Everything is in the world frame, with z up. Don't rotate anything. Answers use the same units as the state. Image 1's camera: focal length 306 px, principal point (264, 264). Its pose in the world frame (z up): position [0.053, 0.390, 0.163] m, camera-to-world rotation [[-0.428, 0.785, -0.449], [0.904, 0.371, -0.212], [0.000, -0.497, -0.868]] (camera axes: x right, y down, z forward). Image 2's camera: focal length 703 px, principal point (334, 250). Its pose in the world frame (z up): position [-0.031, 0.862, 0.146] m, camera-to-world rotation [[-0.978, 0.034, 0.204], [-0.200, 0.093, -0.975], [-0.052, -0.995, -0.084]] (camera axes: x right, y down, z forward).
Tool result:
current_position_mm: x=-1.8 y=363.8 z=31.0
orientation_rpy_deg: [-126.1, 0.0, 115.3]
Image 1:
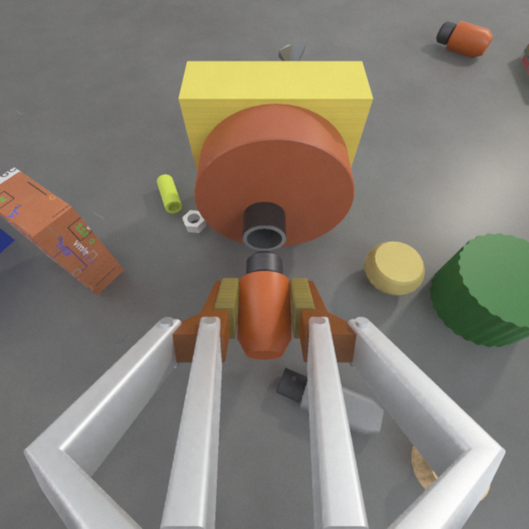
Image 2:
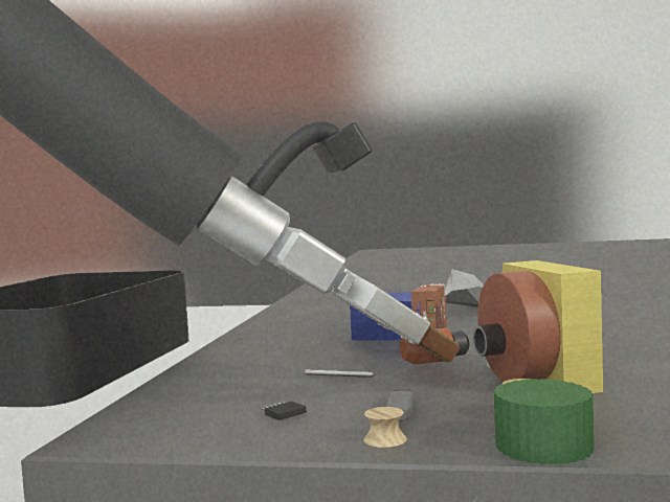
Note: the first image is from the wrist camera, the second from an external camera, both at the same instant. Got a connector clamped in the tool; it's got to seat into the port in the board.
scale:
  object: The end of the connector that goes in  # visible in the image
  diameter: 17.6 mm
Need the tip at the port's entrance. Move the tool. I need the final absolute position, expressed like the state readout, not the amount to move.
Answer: x=-11.7 y=359.1 z=31.0
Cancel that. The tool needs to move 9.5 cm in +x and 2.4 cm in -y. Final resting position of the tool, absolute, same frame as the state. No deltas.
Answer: x=93.2 y=339.8 z=31.0
